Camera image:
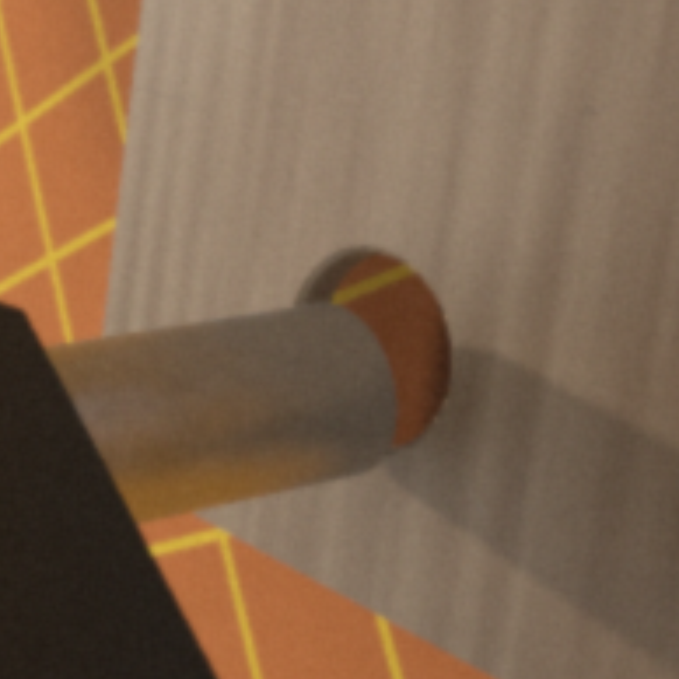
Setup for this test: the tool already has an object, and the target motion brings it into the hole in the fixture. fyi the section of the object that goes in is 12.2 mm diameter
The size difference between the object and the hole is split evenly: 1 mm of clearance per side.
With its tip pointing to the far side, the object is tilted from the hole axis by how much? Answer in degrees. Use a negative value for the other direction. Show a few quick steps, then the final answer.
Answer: If it were straight, the object would be seen about 43° from end-on
It's seen about 51° from end-on
Its back end leans 51 - 43 = 8° to the far side, so its tip points to the near side
Answer: -8
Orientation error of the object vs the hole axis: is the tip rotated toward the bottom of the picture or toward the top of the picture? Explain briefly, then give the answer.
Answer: Tip at (335, 388)
10 mm back along its center line: (218, 410)
If it were straight, that would be at (230, 397)
The difference has a component of 12.2 px toward the bottom of the picture
At about 15.17 px/mm, that's 12.2 / 15.17 = 0.8 mm
Its back end leans asin(0.8 / 10) = 5° that way, so its tip points toward the top of the picture
Answer: up
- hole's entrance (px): (365, 349)
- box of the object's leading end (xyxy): [279, 303, 396, 475]
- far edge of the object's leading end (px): (281, 390)
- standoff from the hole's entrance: 3.8 mm
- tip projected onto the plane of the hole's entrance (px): (371, 385)
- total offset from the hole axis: 2.5 mm
